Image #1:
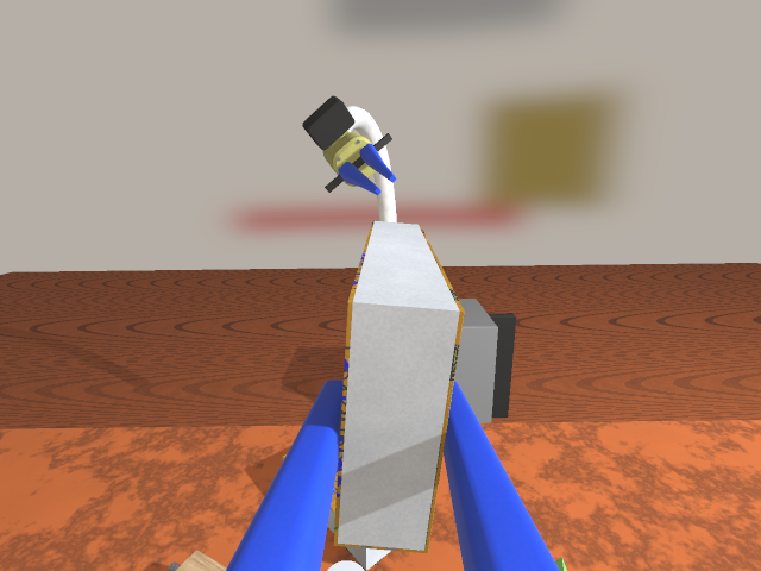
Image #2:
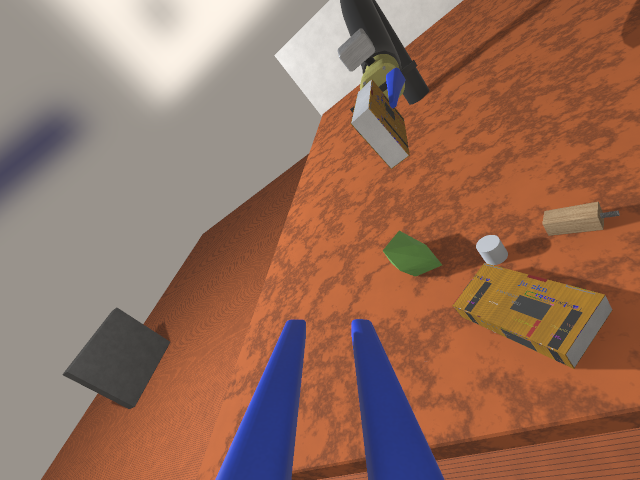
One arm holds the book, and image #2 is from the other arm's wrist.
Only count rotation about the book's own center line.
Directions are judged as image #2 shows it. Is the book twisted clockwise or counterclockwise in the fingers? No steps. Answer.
counterclockwise

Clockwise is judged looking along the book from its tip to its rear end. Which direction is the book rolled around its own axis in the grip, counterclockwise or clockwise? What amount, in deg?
5 degrees counterclockwise
